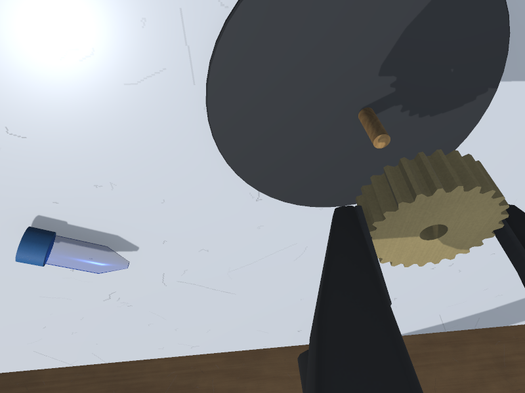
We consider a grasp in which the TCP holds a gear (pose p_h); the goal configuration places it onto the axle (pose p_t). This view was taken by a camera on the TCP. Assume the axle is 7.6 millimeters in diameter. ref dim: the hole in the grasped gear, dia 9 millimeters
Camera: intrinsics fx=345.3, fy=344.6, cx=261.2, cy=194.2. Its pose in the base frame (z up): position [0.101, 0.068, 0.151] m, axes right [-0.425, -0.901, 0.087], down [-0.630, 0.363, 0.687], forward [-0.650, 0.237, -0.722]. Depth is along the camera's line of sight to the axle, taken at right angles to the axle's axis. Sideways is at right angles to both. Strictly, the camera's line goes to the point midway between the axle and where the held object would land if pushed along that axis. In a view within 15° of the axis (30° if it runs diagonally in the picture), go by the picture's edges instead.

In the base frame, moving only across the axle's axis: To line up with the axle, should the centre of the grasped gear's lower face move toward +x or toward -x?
-x

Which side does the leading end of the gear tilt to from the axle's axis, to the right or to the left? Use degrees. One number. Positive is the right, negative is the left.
5

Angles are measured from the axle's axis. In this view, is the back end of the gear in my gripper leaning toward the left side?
Yes

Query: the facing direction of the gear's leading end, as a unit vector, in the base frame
[0.05, -0.07, -1.00]

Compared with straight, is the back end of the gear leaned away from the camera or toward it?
Away from the camera

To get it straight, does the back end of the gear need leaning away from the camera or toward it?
Toward the camera

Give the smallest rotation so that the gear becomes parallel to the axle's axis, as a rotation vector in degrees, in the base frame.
[4, 3, 0]

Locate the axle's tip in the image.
[382, 143]

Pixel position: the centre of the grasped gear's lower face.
[417, 197]

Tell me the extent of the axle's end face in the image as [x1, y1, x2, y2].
[377, 138, 388, 147]

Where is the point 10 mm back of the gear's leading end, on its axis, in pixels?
[427, 218]

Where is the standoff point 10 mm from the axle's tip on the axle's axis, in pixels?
[390, 156]

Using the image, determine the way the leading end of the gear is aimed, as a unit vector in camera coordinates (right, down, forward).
[-0.04, -0.74, 0.67]

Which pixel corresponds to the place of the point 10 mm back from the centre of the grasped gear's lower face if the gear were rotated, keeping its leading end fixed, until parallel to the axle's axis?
[429, 217]

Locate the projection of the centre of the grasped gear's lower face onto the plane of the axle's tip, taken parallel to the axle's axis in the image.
[383, 140]

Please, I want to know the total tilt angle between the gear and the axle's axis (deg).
5°
